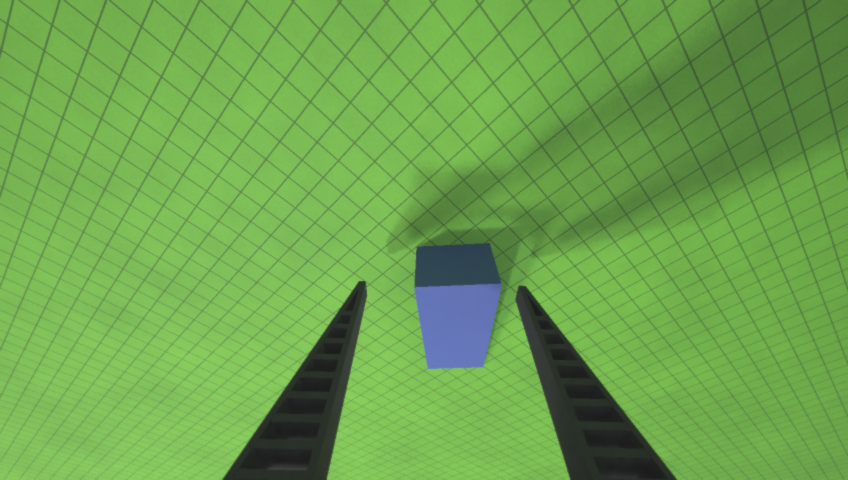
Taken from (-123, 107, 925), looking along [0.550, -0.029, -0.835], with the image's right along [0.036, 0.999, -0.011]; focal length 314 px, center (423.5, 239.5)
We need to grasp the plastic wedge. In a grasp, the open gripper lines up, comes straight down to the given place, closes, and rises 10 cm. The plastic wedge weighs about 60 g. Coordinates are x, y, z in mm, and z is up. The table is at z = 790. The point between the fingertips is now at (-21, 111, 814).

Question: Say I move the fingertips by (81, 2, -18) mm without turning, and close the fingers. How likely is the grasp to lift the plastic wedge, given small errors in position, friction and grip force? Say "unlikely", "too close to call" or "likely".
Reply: too close to call
